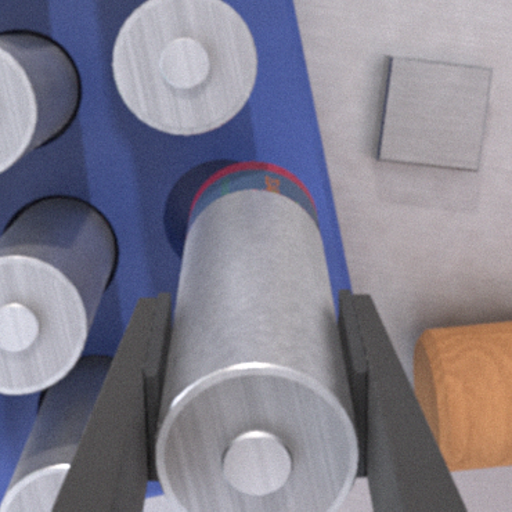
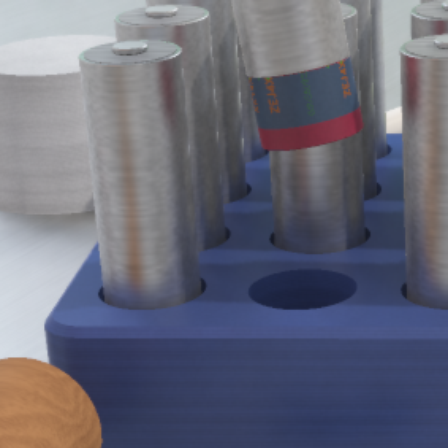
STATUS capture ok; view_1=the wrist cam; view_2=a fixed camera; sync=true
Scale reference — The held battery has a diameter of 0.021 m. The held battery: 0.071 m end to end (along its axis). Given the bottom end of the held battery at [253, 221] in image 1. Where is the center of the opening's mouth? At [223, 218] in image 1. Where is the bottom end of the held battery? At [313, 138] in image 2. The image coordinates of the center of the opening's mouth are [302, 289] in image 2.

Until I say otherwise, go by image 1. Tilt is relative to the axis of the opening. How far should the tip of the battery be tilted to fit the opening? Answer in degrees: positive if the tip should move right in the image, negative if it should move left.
-3°
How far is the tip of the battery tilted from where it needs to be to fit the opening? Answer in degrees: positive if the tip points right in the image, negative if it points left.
+3°
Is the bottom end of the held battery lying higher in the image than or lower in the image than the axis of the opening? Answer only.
higher
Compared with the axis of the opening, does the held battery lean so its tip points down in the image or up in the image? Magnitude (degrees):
10° up
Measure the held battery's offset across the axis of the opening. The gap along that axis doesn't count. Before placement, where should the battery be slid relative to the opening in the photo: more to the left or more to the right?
It should be slid more to the left.
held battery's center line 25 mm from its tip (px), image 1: [254, 282]
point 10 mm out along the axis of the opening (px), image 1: [224, 227]
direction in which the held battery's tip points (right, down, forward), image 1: [-0.01, -0.27, 0.96]
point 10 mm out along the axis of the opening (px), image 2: [300, 244]
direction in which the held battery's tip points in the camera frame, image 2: [0.19, 0.93, 0.32]
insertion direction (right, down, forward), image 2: [0.05, 0.91, 0.42]
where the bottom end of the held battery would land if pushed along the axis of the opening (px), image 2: [321, 298]
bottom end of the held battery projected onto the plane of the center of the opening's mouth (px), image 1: [244, 190]
